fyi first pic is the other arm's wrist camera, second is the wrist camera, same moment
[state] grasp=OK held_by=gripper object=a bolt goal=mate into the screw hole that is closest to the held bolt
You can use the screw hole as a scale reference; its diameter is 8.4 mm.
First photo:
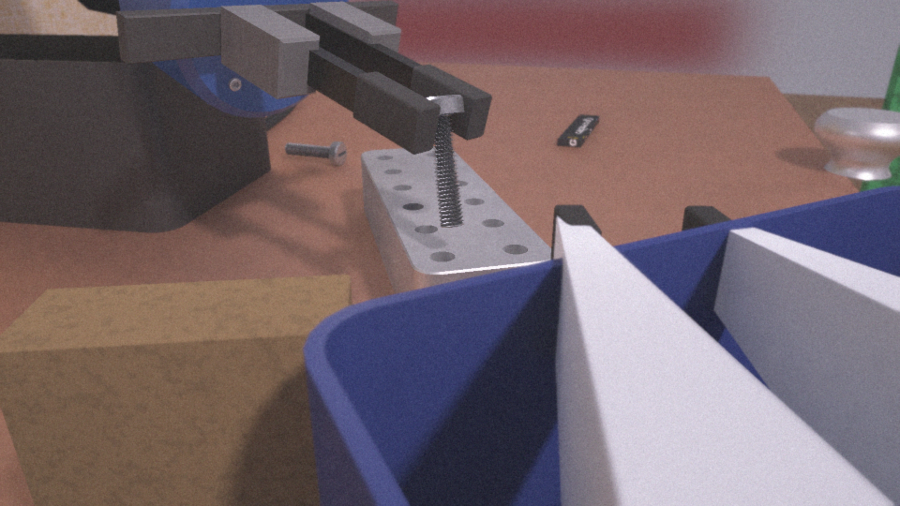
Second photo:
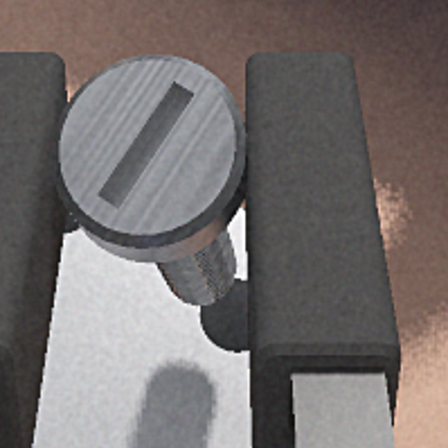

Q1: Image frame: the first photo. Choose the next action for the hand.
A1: Tilt the bolt's top 6.0° right and 13.0° closer to the camera, pivoting on its lower end. Move the bolt 3.2 mm left and 2.5 mm closer to the camera. Then push it straight in.
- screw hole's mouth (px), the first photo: (442, 256)
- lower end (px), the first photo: (452, 225)
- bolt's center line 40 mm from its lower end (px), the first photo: (438, 98)
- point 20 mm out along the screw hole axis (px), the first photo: (441, 198)
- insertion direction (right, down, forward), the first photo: [0.00, 0.92, 0.40]
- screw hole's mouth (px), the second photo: (237, 314)
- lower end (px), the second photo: (200, 267)
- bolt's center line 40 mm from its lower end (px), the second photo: (147, 145)
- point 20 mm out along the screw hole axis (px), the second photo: (239, 225)
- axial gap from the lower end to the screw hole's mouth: 9.7 mm
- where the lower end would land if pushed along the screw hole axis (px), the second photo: (201, 308)
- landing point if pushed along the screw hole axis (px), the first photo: (452, 253)
